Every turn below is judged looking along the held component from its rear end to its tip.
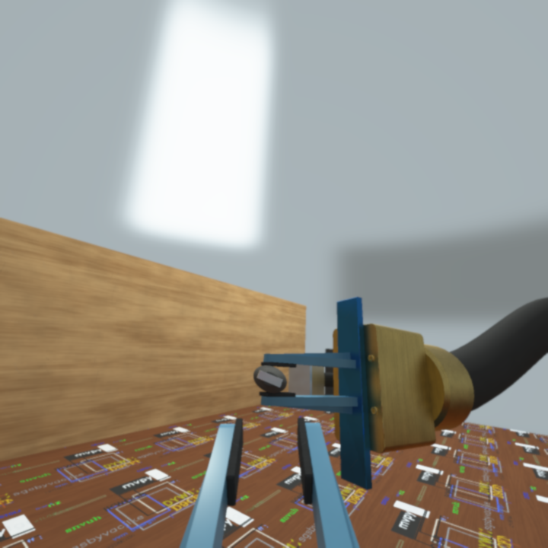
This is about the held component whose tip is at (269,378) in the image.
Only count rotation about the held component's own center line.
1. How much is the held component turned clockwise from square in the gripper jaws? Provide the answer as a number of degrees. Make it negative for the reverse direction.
-19

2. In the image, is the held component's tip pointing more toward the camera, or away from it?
toward
